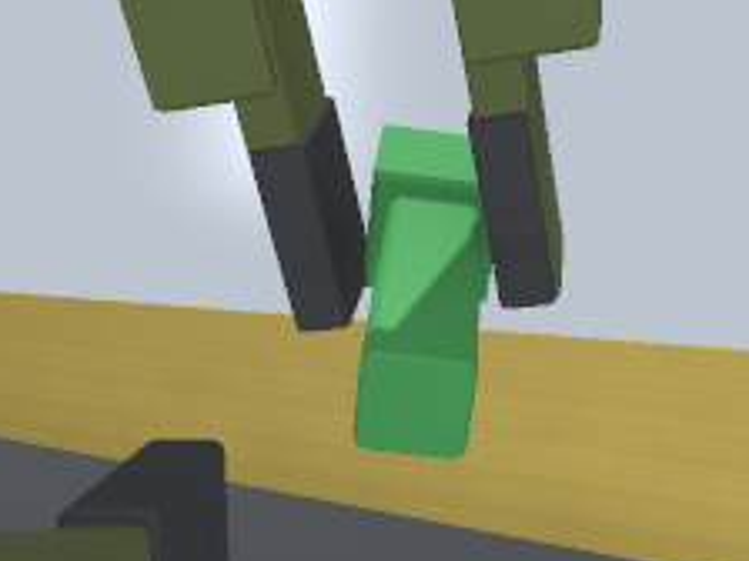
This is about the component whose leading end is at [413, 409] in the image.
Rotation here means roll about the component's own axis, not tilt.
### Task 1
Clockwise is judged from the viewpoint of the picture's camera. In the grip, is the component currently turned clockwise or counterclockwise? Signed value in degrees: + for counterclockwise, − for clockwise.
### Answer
-18
